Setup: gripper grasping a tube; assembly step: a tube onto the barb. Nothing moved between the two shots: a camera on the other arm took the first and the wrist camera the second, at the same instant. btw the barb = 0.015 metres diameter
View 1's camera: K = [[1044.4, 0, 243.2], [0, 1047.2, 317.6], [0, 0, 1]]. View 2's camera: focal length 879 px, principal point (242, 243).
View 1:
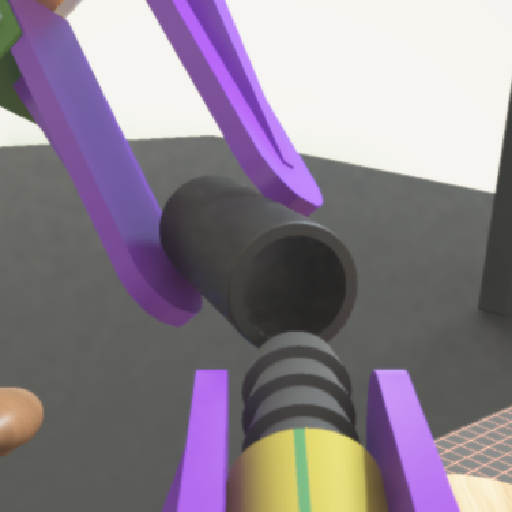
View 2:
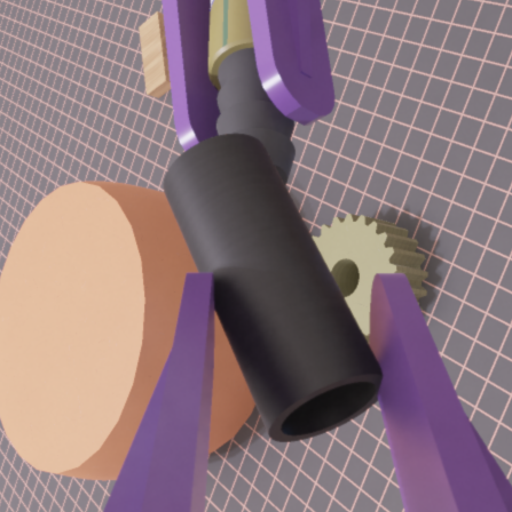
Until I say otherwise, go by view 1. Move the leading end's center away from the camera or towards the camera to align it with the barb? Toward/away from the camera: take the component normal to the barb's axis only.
Away
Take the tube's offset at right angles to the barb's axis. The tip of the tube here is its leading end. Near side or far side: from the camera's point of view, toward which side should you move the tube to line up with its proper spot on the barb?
Far side
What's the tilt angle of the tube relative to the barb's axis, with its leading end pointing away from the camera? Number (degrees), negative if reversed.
-14
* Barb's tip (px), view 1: (294, 366)
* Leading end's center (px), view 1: (294, 289)
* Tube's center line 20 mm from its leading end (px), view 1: (254, 260)
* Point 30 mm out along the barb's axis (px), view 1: (287, 266)
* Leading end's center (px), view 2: (215, 171)
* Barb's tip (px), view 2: (255, 180)
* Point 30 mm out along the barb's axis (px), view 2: (256, 325)
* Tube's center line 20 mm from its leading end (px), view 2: (258, 261)
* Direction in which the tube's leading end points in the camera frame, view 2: [-0.37, -0.78, 0.51]
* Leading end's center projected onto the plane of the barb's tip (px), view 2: (215, 154)
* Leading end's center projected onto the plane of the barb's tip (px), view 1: (295, 303)
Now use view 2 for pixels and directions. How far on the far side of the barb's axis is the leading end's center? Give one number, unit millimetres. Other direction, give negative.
-7.4
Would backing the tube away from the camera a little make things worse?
No
